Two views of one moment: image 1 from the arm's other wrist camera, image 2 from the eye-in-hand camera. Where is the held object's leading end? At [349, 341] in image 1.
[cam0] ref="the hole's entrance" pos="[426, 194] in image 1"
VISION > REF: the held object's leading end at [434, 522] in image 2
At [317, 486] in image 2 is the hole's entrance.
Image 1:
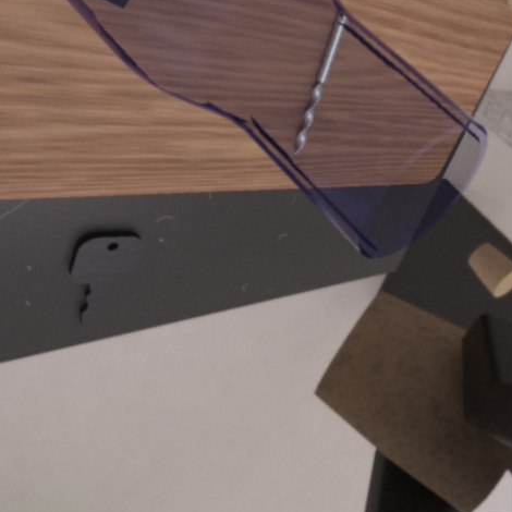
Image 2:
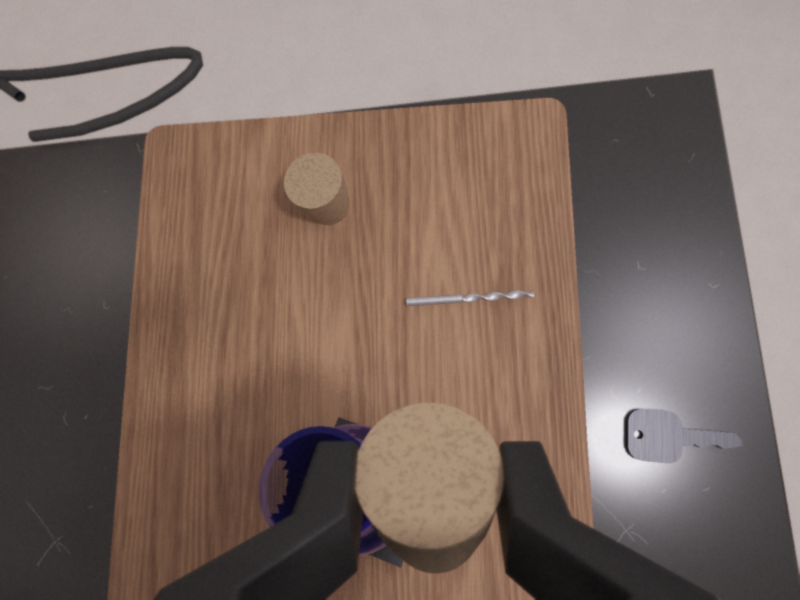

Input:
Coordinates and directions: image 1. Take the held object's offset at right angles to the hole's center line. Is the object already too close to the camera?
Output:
No

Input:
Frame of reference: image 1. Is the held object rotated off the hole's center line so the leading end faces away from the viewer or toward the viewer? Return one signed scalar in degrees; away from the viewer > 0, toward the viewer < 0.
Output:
-13.8

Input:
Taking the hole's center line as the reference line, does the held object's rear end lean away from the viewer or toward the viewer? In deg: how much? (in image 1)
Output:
13.8° away

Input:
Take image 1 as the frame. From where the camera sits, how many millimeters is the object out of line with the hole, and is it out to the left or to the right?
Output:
28.2 mm, to the left

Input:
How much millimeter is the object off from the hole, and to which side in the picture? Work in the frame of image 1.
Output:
28.2 mm to the left

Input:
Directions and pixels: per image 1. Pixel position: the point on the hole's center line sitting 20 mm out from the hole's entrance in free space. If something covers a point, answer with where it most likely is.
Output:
[509, 272]

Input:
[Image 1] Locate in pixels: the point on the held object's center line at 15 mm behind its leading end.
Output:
[417, 385]

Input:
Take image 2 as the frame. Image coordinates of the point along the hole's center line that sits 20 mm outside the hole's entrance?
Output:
[299, 485]

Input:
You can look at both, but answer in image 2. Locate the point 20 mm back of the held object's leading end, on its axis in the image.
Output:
[430, 493]

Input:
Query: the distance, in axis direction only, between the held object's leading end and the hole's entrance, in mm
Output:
5.9

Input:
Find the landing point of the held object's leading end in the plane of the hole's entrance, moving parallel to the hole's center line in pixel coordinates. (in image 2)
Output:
[433, 521]

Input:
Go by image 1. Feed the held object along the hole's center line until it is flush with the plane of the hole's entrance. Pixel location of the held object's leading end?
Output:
[329, 319]

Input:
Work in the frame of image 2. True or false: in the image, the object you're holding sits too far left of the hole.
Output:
False

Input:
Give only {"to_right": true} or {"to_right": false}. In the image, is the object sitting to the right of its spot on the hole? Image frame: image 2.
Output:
{"to_right": true}
